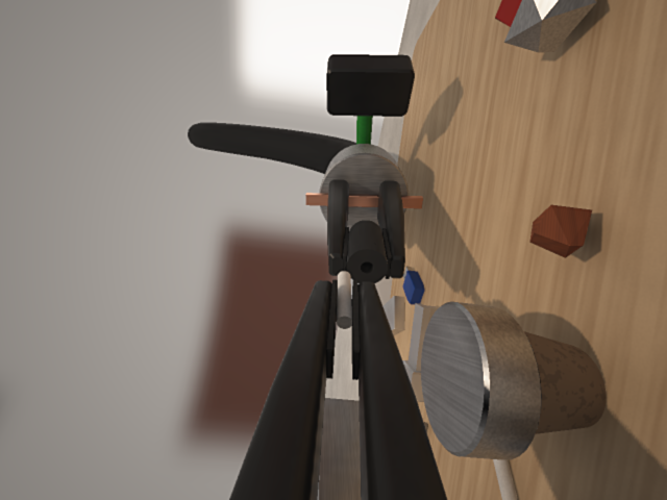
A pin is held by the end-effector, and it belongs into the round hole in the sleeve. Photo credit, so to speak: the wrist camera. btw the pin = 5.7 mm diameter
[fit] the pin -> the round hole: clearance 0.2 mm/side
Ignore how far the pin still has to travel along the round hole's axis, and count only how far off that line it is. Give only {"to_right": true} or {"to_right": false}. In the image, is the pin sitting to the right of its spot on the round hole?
{"to_right": false}

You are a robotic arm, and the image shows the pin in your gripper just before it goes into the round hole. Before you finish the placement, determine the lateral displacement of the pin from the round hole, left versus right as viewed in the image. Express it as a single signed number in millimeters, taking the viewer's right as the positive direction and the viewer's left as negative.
-10.2 mm

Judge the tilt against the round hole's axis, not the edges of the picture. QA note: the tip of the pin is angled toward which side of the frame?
Left

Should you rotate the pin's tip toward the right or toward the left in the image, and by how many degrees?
Toward the right, 2.7°

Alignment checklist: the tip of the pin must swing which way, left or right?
right
